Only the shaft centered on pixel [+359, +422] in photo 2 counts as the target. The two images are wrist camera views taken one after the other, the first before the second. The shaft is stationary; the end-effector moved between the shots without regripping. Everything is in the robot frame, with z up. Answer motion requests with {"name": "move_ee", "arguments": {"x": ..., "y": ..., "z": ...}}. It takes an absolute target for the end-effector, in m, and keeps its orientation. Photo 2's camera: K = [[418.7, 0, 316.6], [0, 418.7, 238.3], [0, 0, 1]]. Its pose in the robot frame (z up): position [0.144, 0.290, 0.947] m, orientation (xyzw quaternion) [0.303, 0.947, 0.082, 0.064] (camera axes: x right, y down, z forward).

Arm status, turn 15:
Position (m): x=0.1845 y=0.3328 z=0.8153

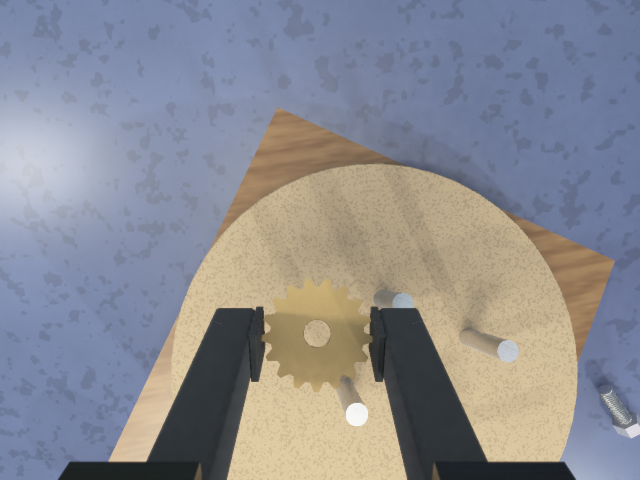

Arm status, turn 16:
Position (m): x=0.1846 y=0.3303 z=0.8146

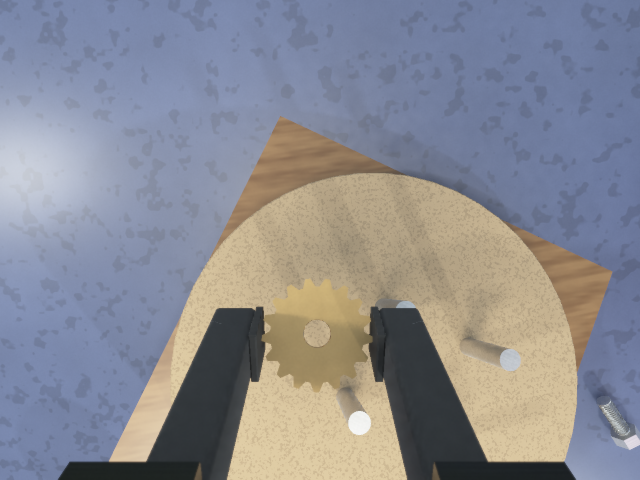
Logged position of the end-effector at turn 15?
x=0.1845 y=0.3328 z=0.8153

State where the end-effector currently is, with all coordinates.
x=0.1846 y=0.3303 z=0.8146
